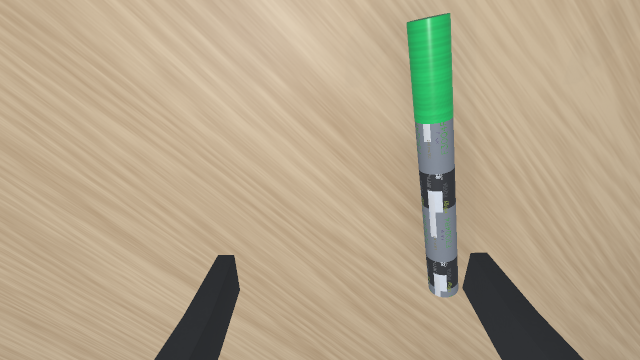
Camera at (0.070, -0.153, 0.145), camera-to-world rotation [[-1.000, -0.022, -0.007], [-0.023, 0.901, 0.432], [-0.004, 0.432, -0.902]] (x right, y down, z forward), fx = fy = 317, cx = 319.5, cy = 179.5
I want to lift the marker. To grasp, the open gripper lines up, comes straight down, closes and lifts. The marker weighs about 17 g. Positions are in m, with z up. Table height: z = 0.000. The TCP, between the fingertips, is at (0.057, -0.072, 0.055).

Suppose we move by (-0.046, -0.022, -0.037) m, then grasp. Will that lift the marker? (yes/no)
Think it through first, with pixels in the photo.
Open fingertips: (355, 178) and (545, 176)
Their height above the table: 0.018 m
Way in: clear.
Between the pads: nothing. They close 0.002 m short of it.
Answer: no
